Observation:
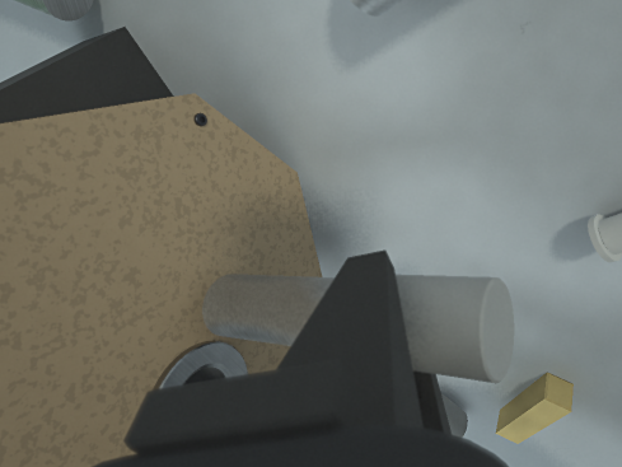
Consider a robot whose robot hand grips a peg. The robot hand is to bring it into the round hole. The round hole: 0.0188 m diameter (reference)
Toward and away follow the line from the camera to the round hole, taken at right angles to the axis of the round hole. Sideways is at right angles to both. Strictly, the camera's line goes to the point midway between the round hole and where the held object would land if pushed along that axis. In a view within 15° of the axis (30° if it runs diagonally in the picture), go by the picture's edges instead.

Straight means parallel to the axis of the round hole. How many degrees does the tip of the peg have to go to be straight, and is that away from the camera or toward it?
3.1°, toward the camera
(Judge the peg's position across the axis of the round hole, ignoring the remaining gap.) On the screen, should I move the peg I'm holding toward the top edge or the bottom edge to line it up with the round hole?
bottom
